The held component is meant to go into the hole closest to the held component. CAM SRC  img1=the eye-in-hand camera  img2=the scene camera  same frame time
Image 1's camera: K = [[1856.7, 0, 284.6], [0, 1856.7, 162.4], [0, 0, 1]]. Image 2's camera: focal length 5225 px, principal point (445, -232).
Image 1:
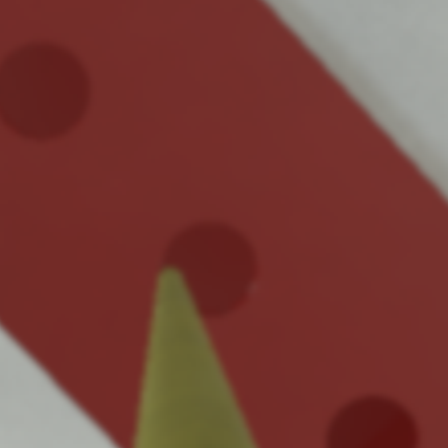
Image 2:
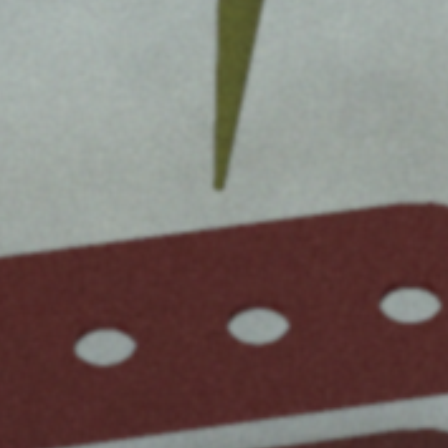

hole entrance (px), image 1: (209, 269)
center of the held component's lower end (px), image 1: (170, 278)
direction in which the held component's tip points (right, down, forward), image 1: [-0.10, -0.20, 0.97]
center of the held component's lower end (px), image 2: (218, 187)
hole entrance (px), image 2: (258, 321)
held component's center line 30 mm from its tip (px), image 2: (239, 12)
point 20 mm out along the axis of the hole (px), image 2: (254, 209)
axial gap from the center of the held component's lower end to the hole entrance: 24.6 mm
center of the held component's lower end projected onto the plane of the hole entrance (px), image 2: (223, 324)
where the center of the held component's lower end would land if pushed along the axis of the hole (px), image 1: (174, 227)
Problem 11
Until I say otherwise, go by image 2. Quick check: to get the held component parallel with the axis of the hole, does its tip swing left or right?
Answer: right
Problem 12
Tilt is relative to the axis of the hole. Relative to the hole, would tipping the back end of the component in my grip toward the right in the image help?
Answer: No
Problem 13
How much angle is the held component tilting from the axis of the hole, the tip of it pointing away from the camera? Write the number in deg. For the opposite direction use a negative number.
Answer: 1
